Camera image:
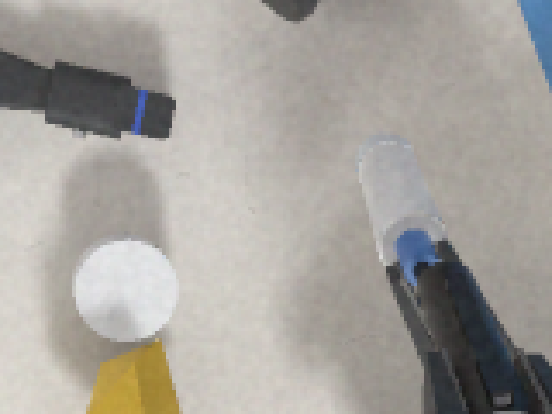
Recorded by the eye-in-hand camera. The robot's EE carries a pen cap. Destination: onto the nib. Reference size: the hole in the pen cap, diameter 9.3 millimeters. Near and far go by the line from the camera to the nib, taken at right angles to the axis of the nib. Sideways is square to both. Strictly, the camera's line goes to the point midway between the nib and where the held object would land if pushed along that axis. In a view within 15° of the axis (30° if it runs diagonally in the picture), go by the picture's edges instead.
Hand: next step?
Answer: Move the pen cap 3 mm left and 1 mm away from the camera. Then slide it straight on.
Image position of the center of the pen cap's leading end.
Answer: (445, 285)
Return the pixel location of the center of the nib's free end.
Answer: (428, 288)
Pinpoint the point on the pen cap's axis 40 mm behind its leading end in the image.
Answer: (489, 400)
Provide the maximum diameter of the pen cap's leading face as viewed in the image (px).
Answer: 59 px
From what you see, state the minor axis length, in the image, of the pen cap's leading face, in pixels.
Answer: 51 px
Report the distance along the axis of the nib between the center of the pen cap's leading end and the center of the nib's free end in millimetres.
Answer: 3 mm
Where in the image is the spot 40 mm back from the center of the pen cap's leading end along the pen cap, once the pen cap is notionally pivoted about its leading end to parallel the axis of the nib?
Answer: (489, 400)
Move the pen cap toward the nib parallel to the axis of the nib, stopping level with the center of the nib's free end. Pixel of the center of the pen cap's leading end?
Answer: (443, 278)
